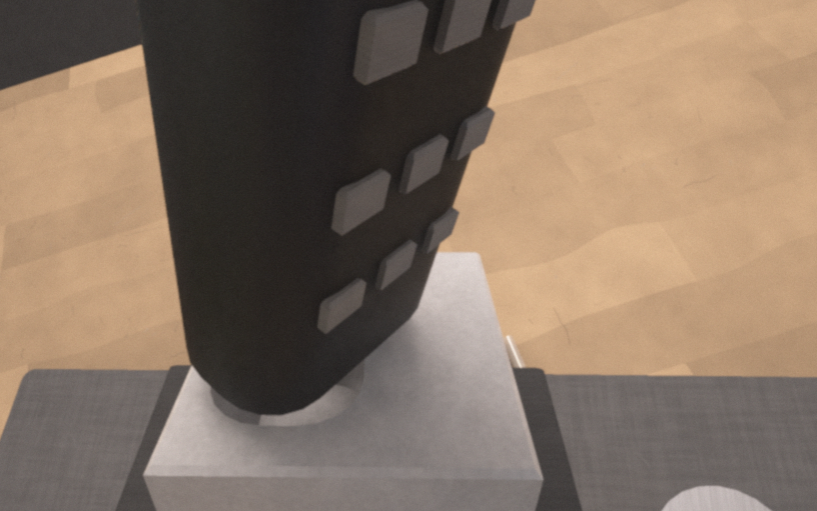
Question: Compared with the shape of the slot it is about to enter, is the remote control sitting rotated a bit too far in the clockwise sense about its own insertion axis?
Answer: Yes
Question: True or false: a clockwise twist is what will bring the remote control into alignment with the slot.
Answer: False
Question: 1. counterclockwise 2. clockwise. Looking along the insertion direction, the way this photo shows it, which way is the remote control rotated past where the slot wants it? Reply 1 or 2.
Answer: 2
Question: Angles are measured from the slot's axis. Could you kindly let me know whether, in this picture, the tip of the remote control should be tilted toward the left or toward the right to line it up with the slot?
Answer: The tip should be tilted toward the right.
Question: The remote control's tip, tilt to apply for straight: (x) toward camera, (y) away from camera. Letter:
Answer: x
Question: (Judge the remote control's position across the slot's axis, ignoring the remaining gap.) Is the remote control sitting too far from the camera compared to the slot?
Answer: No
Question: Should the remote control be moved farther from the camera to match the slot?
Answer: Yes
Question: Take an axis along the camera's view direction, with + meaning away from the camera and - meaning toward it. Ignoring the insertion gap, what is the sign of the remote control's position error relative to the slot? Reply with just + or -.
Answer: -
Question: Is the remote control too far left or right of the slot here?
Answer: right
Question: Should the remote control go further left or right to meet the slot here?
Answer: left
